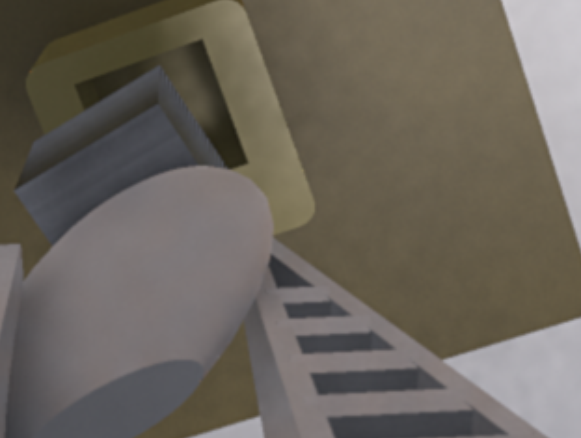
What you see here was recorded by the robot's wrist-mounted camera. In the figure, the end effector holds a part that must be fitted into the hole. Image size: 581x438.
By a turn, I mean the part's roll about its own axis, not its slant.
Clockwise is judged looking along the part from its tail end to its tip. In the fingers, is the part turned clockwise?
no
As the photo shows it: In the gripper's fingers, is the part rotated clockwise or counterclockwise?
counterclockwise
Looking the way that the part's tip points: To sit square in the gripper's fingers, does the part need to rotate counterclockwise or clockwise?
clockwise
